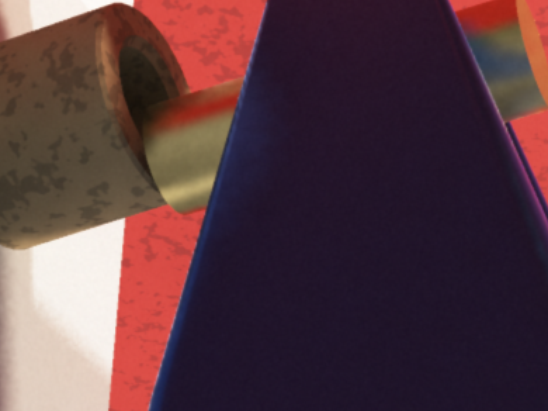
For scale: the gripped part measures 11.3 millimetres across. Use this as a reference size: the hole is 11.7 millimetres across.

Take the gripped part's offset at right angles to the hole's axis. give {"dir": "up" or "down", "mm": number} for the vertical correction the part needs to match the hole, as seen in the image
{"dir": "up", "mm": 6.0}

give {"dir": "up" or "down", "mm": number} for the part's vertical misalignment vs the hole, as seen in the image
{"dir": "down", "mm": 6.0}

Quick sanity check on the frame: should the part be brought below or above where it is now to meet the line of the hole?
Above

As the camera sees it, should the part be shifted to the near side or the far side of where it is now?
the far side

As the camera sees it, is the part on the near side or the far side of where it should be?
the near side
